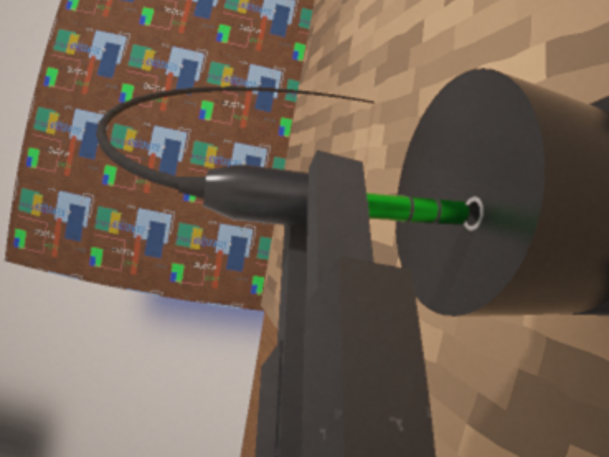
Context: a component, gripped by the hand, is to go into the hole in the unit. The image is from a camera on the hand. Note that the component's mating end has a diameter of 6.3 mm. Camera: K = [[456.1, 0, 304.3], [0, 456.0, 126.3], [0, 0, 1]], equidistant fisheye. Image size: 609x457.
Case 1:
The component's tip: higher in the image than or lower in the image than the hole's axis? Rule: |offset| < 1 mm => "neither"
neither
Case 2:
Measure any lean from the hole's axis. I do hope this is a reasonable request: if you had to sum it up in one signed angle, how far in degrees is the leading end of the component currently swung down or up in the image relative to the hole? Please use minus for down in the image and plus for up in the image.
+3.7°
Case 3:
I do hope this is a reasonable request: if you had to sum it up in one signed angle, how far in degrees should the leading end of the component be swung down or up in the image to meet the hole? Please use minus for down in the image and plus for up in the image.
-3.7°
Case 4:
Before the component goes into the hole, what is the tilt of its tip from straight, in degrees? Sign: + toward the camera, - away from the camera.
+4.3°
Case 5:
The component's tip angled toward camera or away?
toward
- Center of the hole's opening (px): x=472, y=213
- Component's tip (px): x=465, y=213
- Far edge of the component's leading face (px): x=460, y=212
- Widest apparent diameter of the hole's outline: 26 px
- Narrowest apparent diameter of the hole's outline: 15 px
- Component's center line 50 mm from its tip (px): x=274, y=196
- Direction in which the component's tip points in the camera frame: [0.97, 0.13, 0.18]
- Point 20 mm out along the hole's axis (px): x=408, y=203
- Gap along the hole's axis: 2.9 mm
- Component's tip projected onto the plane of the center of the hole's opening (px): x=473, y=214
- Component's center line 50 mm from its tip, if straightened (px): x=279, y=182
